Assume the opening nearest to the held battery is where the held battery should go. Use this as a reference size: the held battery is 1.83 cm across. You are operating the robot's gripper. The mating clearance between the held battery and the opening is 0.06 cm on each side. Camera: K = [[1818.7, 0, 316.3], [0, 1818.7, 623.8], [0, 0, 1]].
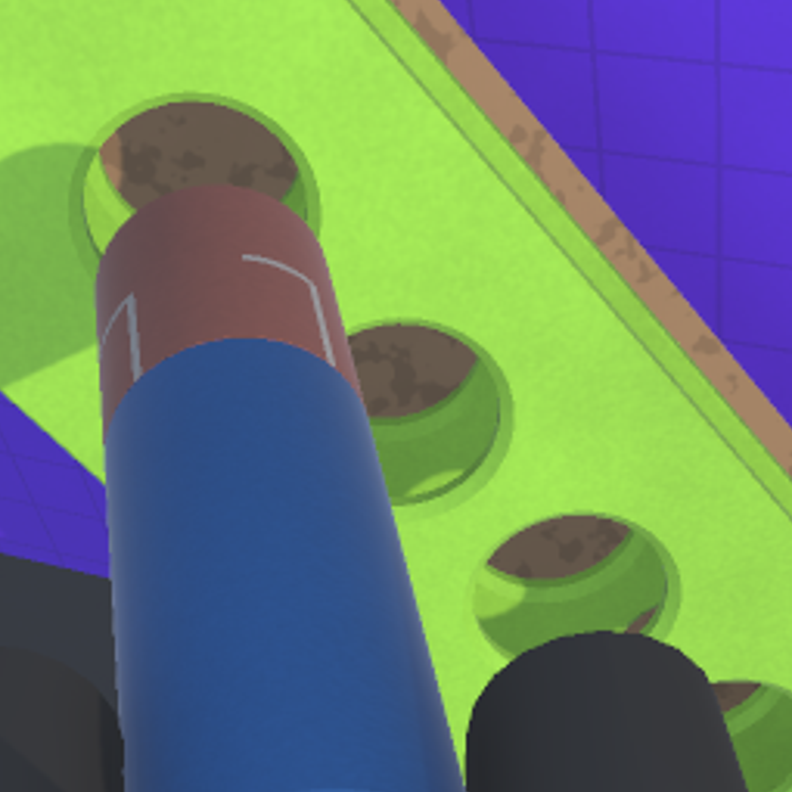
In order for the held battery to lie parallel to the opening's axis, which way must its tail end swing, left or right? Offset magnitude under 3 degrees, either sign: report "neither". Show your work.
Tip at [212, 291]
50 mm back along its center line: [281, 724]
If it were straight, that would be at [192, 684]
The difference has a component of 92.3 px right
At about 17.83 px/mm, that's 92.3 / 17.83 = 5.2 mm
Its tail end leans asin(5.2 / 50) = 6° that way, so its tip points left
Answer: Left
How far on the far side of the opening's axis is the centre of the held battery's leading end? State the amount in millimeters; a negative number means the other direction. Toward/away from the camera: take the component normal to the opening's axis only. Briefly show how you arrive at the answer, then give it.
Tip at [212, 291], opening at [194, 216]
Gap along the axis ≈ 18.4 mm
Pushed straight in, it lands at [217, 197]
Its miss has a component of 20.4 px towards the camera
Scale that way ≈ 10.95 px/mm
Offset = 20.4 / 10.95 = 1.9 mm
Answer: -1.9
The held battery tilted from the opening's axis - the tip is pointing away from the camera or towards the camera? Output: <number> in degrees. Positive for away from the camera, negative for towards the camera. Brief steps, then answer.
If it were straight, the held battery would be seen about 25° from end-on
It's seen about 29° from end-on
Its tail end leans 29 - 25 = 4° away from the camera, so its tip points towards the camera
Answer: -4
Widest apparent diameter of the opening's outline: 227 px
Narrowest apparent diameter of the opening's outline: 211 px
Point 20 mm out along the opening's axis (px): [187, 320]
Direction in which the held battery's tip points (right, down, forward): [-0.12, -0.63, 0.77]
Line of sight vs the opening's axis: 23 degrees
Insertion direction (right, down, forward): [-0.02, -0.58, 0.81]
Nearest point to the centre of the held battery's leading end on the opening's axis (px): [187, 311]
